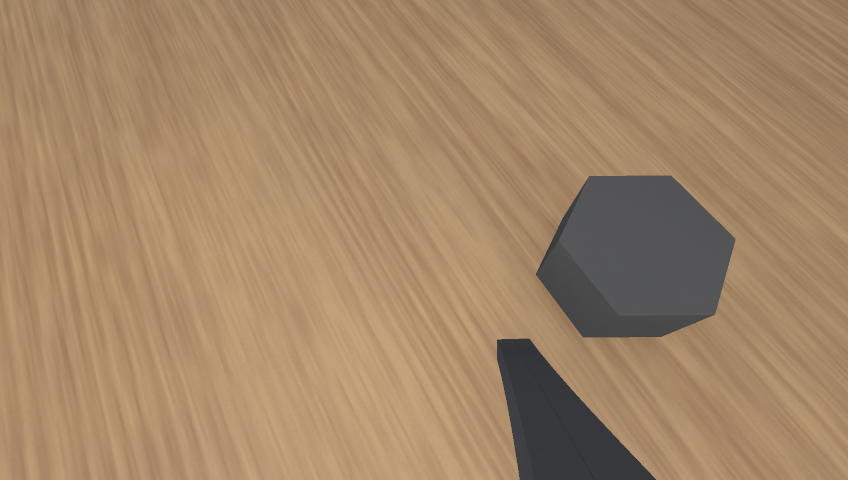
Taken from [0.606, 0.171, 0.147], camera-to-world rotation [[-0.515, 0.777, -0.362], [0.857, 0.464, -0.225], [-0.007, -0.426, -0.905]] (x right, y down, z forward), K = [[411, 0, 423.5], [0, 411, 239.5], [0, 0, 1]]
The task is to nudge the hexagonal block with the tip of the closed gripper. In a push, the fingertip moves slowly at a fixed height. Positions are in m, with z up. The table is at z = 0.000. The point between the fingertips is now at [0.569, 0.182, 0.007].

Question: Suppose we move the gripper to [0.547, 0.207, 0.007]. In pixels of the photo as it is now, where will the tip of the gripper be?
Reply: [609, 327]

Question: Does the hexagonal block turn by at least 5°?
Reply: Yes.
